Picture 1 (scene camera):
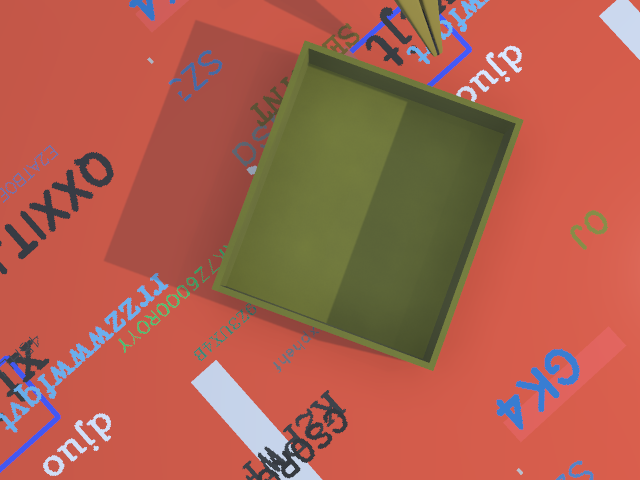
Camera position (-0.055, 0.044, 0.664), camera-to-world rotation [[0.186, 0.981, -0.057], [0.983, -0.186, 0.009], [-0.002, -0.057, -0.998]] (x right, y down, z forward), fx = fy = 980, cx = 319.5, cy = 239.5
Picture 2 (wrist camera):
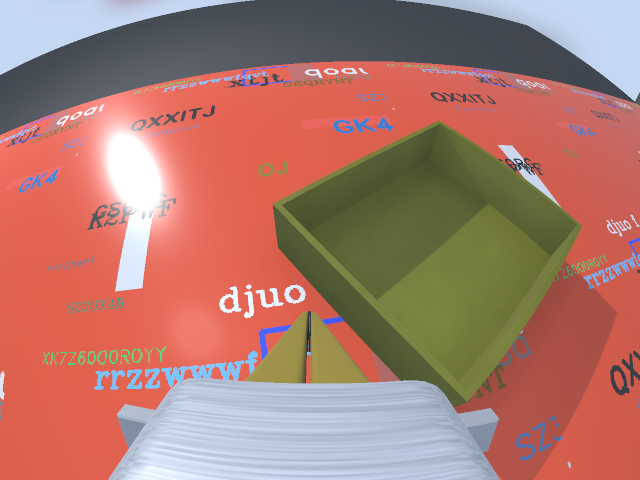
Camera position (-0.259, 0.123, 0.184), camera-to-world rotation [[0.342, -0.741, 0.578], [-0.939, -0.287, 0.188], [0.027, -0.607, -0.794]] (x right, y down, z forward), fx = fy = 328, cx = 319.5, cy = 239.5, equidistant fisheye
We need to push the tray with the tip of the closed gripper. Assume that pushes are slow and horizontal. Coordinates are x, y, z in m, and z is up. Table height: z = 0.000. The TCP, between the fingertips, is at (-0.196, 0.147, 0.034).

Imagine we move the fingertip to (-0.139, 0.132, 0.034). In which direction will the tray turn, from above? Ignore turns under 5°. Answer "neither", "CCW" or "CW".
CW
